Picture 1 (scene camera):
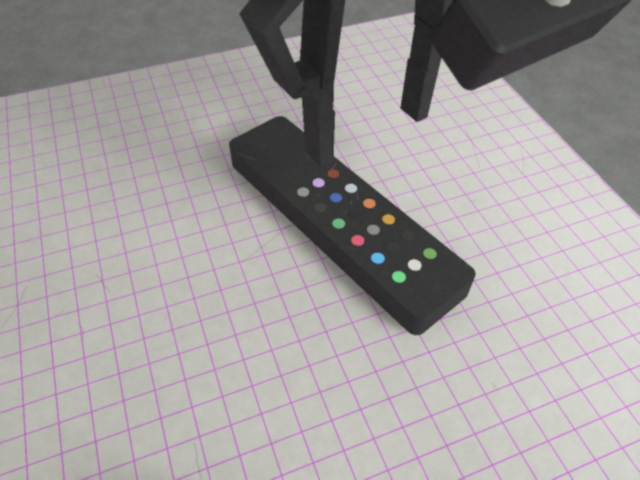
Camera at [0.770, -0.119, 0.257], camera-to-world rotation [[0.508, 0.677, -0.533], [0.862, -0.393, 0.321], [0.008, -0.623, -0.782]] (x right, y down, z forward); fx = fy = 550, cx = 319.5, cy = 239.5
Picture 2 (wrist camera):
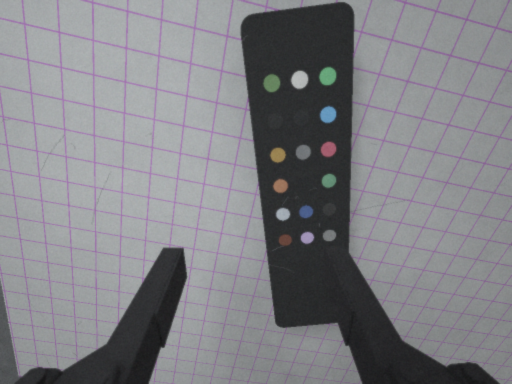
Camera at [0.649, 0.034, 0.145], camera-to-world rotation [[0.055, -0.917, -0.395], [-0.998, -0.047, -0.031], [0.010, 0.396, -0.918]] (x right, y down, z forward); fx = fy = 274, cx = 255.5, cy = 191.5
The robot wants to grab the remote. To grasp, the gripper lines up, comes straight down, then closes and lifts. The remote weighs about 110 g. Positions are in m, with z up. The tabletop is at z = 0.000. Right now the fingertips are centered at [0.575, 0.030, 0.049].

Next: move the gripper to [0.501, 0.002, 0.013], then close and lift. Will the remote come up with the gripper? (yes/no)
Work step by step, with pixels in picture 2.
Open fingertips: [246, 320] and [336, 319]
Their height above the table: 0.013 m
Way in: a finger hits the remote at [340, 317].
Answer: no
